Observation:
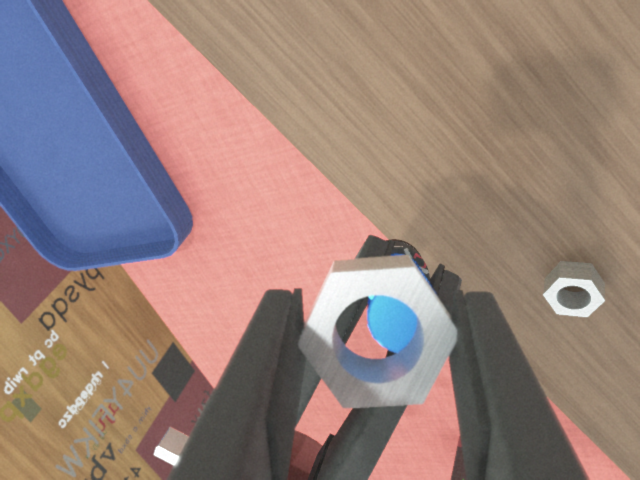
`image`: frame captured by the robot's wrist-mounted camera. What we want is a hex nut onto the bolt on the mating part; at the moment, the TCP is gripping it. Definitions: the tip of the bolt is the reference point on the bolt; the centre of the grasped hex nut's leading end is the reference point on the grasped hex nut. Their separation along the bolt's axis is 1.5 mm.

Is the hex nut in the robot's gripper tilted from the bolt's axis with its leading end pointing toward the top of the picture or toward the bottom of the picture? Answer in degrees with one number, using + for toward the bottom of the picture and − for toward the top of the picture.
-4.4
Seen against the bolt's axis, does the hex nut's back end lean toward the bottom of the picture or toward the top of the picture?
down
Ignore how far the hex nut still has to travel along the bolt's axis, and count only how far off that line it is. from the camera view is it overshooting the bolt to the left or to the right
to the left
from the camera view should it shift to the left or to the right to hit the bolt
to the right
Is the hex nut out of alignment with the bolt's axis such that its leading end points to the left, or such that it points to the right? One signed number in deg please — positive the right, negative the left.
-1.7
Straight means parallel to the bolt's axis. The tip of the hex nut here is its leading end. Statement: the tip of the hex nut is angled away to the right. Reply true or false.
false
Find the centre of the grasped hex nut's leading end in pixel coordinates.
x=375, y=319
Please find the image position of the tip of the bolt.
x=405, y=317
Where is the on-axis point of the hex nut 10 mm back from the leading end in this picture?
x=377, y=333
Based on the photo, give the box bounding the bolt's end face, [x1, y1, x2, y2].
[369, 282, 440, 352]
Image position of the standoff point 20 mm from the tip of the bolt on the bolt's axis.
x=410, y=339
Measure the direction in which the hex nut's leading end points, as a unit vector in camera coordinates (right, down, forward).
[0.06, -0.15, 0.99]
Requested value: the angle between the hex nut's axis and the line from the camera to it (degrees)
15.7
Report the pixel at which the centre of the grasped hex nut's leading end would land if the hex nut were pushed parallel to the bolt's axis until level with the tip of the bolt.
x=375, y=317
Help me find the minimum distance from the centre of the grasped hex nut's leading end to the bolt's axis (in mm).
5.9
